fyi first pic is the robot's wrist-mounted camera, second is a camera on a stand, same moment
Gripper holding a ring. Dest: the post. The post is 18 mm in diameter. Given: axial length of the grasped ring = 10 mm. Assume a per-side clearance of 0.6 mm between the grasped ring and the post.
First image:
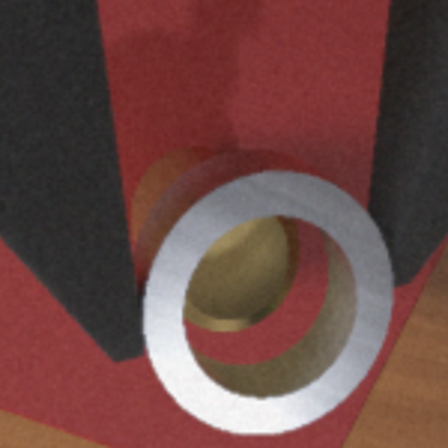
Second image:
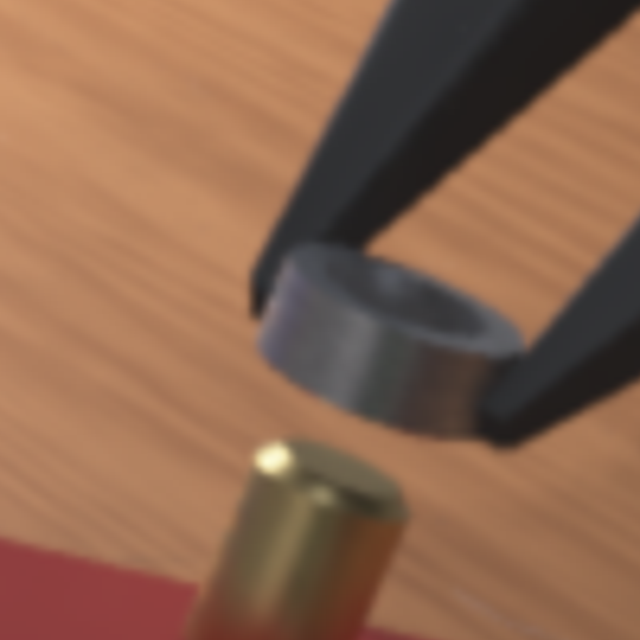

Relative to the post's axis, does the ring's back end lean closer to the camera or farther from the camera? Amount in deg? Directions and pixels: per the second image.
Closer, 3°
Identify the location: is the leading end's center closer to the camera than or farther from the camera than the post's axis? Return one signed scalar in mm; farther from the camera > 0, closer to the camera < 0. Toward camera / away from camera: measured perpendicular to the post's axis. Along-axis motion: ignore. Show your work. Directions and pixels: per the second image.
The second image: leading end at (372, 386), post at (341, 467)
The first image: leading end at (248, 281), post at (232, 260)
Let g be the gap along the axis, d the offset away from the second image's camera, and s the offset to the right in the second image
s ≈ -0.3 mm
In the second image it looks 9.3 mm out along the axis: 0.97 g + 0.25 d = 9.3
In the first image it looks 2.8 mm out along the axis: 0.31 g - 0.94 d + 0.14 s = 2.8
Solving: g = 9.6 mm, d = 0.1 mm
Final answer: 0.1
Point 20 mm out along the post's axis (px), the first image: (274, 307)
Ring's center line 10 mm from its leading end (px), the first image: (270, 311)
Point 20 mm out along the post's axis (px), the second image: (412, 299)
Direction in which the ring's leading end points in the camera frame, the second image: [-0.36, 0.92, 0.15]
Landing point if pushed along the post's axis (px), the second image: (339, 465)
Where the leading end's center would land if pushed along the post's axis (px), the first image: (229, 261)
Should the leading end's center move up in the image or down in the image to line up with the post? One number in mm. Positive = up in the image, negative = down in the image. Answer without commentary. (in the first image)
0.0
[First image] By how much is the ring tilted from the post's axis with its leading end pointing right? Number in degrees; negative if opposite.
0
